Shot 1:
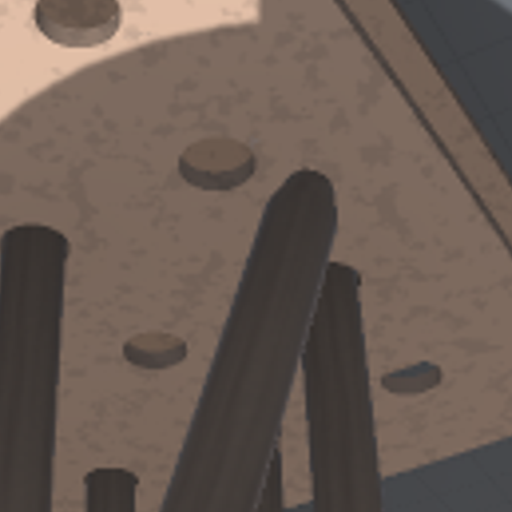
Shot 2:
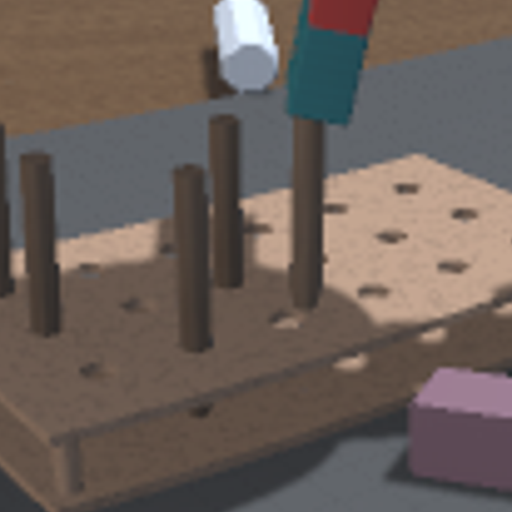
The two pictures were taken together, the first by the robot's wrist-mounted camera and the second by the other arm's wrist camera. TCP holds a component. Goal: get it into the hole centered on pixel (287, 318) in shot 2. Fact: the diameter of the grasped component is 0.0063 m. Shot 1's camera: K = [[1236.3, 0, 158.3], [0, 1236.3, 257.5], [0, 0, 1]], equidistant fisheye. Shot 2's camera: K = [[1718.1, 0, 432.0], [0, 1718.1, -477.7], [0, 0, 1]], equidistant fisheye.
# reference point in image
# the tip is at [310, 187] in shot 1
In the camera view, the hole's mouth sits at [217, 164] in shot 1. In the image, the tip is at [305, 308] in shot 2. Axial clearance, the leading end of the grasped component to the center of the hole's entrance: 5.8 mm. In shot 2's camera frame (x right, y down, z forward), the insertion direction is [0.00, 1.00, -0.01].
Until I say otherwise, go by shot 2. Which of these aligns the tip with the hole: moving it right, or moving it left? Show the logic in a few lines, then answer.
Tip at [305, 308], hole at [287, 318]
Gap along the axis ≈ 5.8 mm
Pushed straight in, it lands at [305, 334]
Its miss has a component of 17.8 px right
Scale that way ≈ 5.21 px/mm
Offset = 17.8 / 5.21 = 3.4 mm
Answer: Left
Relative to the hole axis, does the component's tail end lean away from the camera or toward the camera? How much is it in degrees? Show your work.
If it were straight, the component would be seen about 65° from end-on
It's seen about 81° from end-on
Its tail end leans 81 - 65 = 16° away from the camera, so its tip points toward the camera
Answer: Away, 16 deg
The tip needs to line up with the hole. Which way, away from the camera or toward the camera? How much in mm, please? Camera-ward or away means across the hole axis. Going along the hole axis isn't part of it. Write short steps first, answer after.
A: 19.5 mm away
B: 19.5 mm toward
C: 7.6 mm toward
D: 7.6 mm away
Shot 2: tip at [305, 308], hole at [287, 318]
Shot 1: tip at [310, 187], hole at [217, 164]
Let g be the gap along the axis, d the offset away from shot 2's camera, and s the offset to the right in shot 2
s ≈ 3.4 mm
In shot 2 it looks 1.9 mm out along the axis: 0.9 g + 0.43 d = 1.9
In shot 1 it looks 7.8 mm across the axis (right is positive): -1.0 d + 0.07 s = 7.8
Solving: g = 5.7 mm, d = -7.6 mm
Answer: D
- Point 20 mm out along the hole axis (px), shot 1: [224, 347]
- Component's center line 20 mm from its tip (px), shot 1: [253, 368]
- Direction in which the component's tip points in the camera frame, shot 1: [0.29, -0.71, 0.64]
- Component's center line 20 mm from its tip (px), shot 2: [307, 206]
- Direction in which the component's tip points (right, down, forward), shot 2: [-0.02, 0.95, -0.31]
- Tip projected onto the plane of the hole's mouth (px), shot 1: [305, 139]
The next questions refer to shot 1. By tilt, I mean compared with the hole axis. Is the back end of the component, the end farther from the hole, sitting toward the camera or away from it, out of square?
Toward the camera
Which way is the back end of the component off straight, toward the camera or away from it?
Toward the camera, by 5°.
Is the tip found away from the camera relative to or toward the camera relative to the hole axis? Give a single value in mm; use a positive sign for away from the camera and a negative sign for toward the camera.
-2.5
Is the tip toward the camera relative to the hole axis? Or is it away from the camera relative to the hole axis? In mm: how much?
Toward, 2.5 mm
